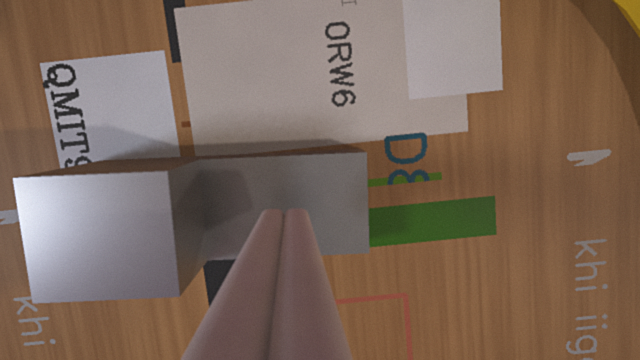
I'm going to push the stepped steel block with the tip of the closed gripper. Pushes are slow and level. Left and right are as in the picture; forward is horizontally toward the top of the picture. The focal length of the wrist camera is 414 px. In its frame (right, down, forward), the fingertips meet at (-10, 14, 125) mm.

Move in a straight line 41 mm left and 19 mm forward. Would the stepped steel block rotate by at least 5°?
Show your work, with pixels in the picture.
The push goes from (286, 226) to (145, 165).
In the picture, it goes mostly left.
The center of mass is at (187, 213). Projected to the push's height, it's at (162, 231).
The push's line passes above the center of mass.
Pushing left, above the center of mass, turns it counterclockwise.
Answer: Yes
